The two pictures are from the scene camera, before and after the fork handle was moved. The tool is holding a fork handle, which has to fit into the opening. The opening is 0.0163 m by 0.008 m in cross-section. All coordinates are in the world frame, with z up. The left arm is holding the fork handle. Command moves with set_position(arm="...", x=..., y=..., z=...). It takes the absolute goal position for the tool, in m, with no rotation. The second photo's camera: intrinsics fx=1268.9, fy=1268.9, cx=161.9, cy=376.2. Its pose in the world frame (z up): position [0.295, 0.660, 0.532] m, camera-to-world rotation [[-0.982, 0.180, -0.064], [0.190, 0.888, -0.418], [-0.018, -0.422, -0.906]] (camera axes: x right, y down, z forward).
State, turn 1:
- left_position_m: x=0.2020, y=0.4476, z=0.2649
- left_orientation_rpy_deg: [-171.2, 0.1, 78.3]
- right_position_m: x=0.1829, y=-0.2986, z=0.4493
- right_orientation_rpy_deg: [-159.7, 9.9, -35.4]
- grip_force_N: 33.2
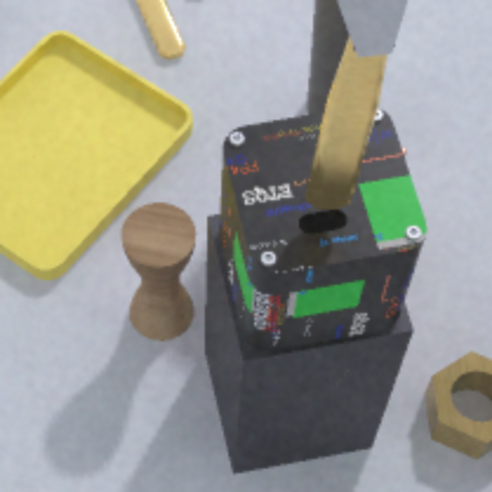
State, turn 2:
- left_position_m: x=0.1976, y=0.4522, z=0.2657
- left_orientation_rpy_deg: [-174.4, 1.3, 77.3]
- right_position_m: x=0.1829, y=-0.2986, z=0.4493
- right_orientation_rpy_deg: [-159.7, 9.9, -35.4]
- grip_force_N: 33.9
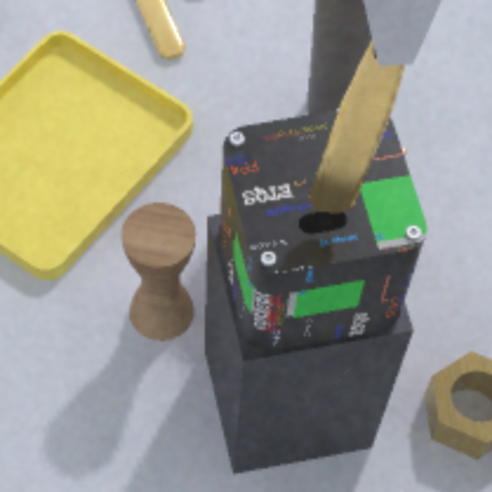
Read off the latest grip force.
33.9 N
